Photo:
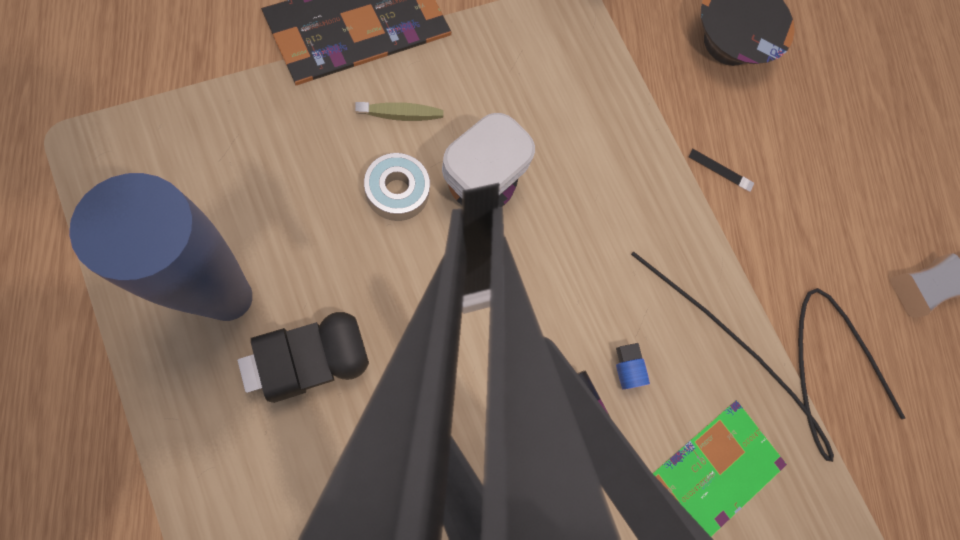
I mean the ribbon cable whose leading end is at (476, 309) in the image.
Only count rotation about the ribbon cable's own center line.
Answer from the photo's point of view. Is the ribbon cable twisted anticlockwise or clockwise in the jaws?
Anticlockwise
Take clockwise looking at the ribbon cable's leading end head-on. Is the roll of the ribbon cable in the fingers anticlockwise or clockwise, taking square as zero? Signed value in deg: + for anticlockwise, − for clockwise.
-18
